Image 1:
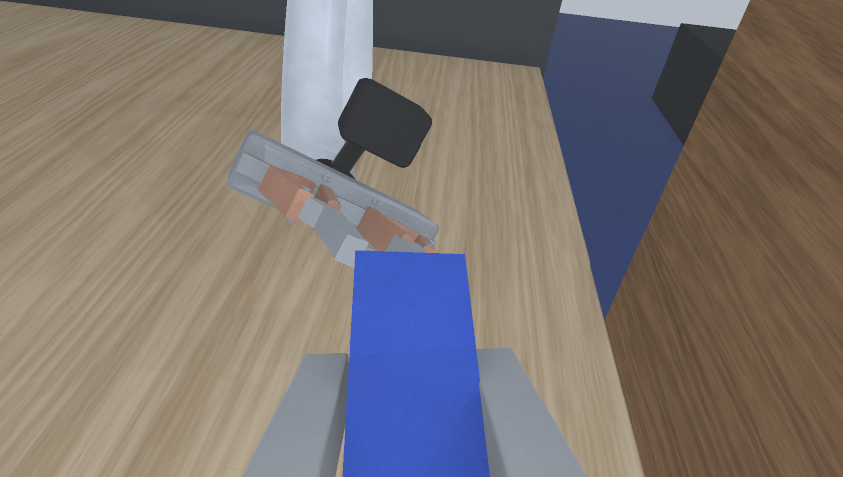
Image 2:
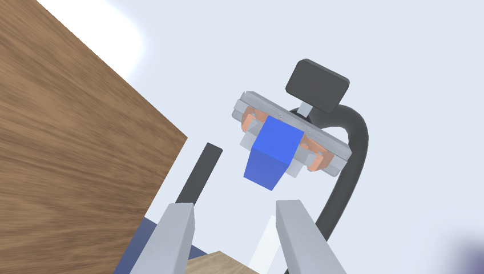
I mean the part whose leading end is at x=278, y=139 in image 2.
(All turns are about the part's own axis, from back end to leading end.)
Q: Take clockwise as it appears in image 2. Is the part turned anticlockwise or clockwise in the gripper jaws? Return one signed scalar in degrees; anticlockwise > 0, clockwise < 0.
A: 6

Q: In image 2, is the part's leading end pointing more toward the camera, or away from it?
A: toward

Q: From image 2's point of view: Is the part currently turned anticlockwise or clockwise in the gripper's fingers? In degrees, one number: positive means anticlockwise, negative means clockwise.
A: 6

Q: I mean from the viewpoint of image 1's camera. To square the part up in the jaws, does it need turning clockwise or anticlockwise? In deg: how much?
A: 6 degrees anticlockwise
